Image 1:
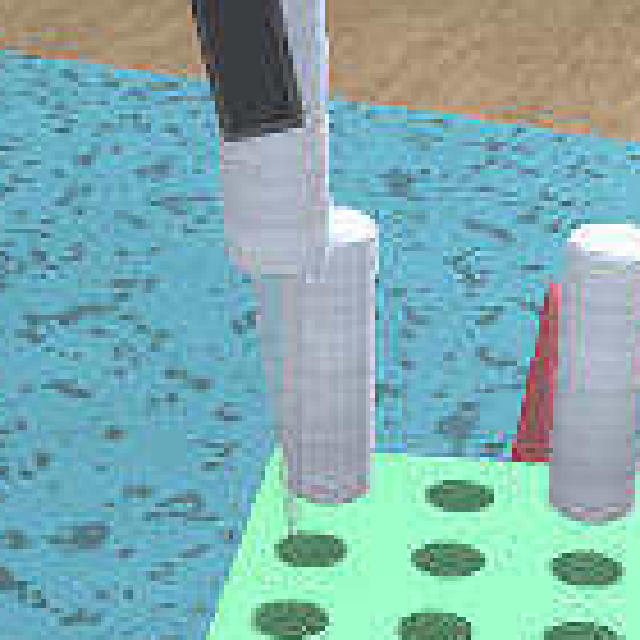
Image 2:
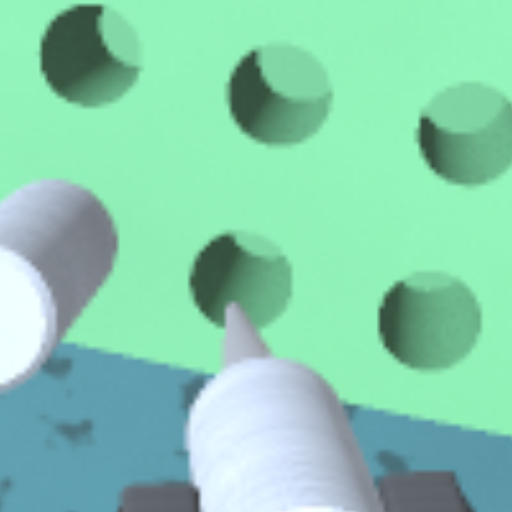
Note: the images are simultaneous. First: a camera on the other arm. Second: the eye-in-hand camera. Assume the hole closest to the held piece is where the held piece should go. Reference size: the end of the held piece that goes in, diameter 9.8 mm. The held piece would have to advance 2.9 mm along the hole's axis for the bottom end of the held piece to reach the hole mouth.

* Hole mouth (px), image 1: [310, 549]
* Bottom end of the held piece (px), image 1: [293, 533]
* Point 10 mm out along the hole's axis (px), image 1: [310, 497]
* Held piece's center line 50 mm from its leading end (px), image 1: [280, 270]
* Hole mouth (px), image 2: [241, 281]
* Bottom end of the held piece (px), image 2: [233, 309]
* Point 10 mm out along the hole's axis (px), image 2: [234, 297]
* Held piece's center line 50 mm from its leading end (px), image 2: [264, 423]
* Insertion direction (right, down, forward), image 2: [0.12, -0.06, 0.99]
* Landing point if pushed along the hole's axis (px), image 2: [235, 304]
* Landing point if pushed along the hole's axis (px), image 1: [293, 548]
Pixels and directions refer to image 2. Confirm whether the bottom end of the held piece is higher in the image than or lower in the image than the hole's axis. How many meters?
Lower, 0.0030 m
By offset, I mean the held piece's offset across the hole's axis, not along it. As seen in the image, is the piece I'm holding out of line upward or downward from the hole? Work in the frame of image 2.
downward
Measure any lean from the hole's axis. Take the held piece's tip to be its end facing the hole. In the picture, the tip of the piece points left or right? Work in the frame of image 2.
left
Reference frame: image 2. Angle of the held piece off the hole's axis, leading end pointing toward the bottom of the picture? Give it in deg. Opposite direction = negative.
-1.9
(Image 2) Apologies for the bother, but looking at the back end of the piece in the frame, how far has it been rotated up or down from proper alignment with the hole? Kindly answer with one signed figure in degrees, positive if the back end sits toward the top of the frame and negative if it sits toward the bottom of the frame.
-1.9°
